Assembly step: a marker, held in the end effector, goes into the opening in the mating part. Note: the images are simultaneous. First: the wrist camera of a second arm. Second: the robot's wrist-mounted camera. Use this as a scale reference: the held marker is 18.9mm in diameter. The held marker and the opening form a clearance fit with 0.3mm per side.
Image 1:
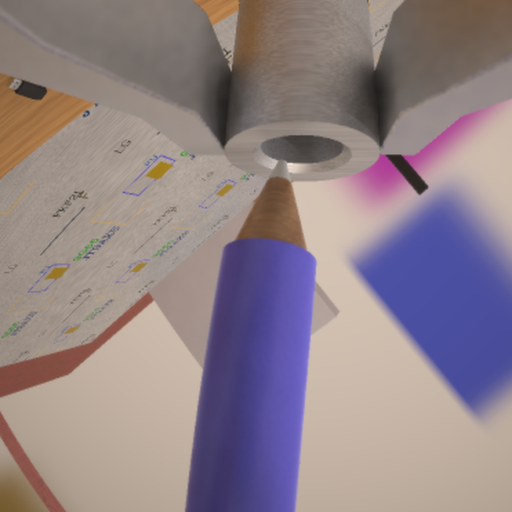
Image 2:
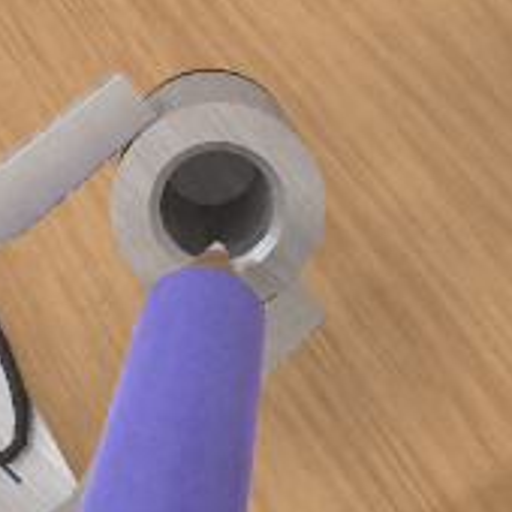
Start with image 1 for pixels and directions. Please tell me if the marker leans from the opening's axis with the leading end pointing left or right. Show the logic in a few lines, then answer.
Leading end at x=282, y=162
50 mm back along its center line: x=252, y=392
If it were straight, that would be at x=279, y=392
The difference has a component of 23.2 px left
At about 5.22 px/mm, that's 23.2 / 5.22 = 4.4 mm
Its tail end leans asin(4.4 / 50) = 5° that way, so its leading end points right
Answer: Right

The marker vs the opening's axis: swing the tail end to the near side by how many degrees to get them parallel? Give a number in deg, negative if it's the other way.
-13

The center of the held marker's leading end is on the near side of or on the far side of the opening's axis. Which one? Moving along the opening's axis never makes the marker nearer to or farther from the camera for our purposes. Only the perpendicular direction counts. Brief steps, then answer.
Image 1: leading end at x=282, y=162, opening at x=302, y=156
Image 2: leading end at x=218, y=247, opening at x=217, y=209
Let g be the gap along the axis, d the offset away from image 1's camera, and s the offset to the right in image 1
s ≈ -4.5 mm
In image 1 it looks 1.4 mm out along the axis: 0.92 g + 0.38 d + 0.01 s = 1.4
In image 2 it looks -0.8 mm across the axis (right is positive): 0.87 d - 0.49 s = -0.8
Solving: g = 3.0 mm, d = -3.5 mm
Answer: Near side
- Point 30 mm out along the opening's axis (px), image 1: x=301, y=285
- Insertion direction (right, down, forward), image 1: [0.00, -0.95, 0.31]
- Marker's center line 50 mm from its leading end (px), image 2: x=180, y=434
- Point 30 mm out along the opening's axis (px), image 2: x=225, y=262
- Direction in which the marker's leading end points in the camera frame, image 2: [0.13, -0.42, 0.90]
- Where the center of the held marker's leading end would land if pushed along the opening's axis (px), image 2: x=217, y=242
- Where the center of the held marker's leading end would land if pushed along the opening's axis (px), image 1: x=282, y=149
